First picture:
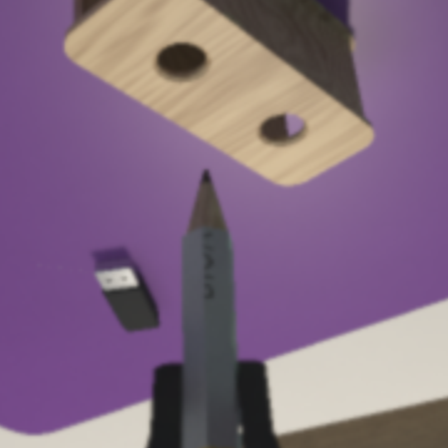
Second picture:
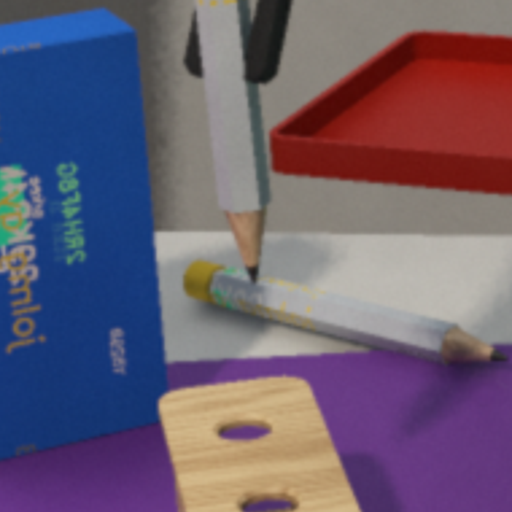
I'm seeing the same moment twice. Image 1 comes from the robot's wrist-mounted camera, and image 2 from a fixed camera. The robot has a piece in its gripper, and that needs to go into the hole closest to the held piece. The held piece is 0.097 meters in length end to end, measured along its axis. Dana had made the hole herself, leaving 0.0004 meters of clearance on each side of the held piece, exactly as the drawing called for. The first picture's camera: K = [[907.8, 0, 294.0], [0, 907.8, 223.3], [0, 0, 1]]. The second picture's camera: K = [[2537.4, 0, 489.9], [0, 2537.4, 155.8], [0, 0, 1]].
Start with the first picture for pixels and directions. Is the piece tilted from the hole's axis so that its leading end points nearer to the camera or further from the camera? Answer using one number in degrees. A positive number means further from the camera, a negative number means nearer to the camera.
0
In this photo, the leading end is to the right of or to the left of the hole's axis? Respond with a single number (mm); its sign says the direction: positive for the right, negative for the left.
3.2
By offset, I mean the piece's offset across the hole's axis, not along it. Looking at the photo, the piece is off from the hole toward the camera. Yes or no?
Yes
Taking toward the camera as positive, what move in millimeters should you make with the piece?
-2.2 mm
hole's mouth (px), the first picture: [182, 63]
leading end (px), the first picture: [206, 170]
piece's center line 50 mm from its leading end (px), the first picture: [212, 424]
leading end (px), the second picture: [254, 282]
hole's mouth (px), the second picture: [244, 427]
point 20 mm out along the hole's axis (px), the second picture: [237, 331]
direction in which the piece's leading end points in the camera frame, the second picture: [0.08, 0.95, 0.31]
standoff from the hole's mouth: 29.5 mm
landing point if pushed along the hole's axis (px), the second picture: [265, 425]
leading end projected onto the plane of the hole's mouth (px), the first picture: [197, 54]
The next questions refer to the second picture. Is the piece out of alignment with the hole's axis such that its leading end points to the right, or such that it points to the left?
right
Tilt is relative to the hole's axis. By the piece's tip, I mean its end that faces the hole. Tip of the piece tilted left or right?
Right
